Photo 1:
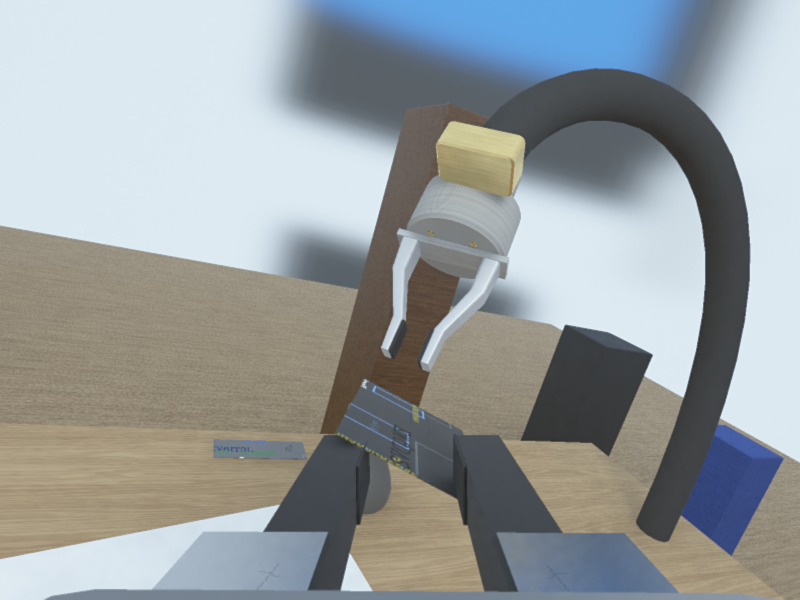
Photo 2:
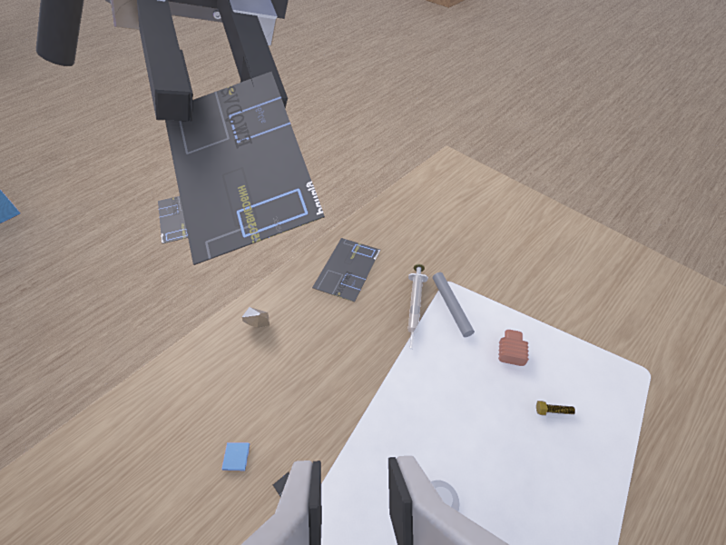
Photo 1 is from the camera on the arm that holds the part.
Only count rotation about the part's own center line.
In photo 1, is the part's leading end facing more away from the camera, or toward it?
away
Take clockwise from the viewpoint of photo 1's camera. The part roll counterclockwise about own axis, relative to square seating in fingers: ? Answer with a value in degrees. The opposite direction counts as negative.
-28
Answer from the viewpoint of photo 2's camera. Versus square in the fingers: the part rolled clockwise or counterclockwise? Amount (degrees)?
counterclockwise, 28 deg
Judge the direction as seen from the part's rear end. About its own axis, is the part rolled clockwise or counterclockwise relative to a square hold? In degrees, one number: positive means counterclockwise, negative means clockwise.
-28
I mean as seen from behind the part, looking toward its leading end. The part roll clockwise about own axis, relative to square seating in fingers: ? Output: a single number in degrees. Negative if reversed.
+28
